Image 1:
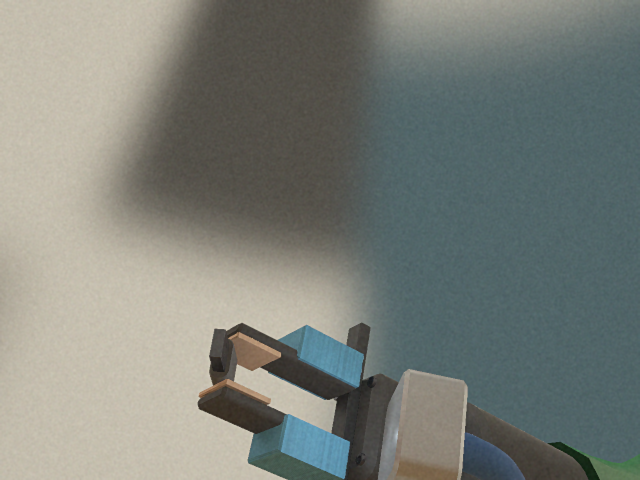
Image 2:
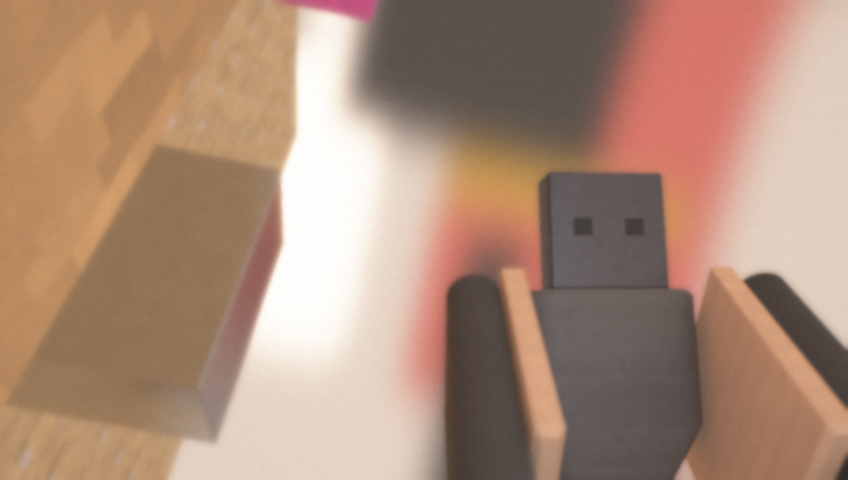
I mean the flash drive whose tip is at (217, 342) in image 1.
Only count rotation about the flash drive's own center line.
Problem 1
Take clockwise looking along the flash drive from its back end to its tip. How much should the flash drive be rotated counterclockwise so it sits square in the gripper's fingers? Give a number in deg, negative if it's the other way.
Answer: +4
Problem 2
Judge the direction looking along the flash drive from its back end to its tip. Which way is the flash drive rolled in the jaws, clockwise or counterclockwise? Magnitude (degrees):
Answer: 4° clockwise
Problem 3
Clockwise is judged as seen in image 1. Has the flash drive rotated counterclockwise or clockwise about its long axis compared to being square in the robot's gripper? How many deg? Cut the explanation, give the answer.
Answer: 4° counterclockwise
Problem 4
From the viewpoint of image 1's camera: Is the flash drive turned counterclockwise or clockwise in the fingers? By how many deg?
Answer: 4° counterclockwise
